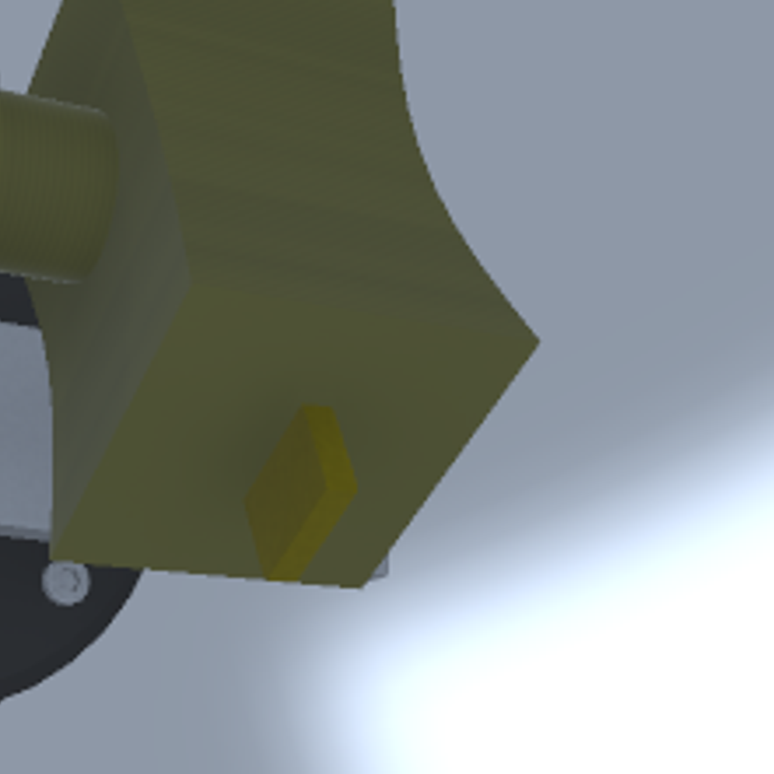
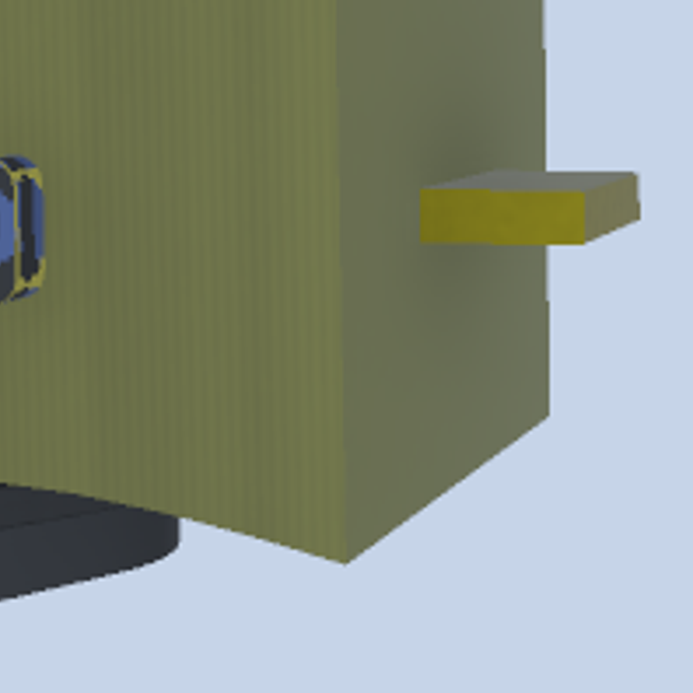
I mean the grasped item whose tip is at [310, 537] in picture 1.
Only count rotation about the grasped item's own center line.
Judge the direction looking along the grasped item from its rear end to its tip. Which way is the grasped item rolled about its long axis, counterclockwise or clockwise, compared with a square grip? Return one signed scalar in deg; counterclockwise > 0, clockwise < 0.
-3

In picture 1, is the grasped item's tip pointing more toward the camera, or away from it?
Toward
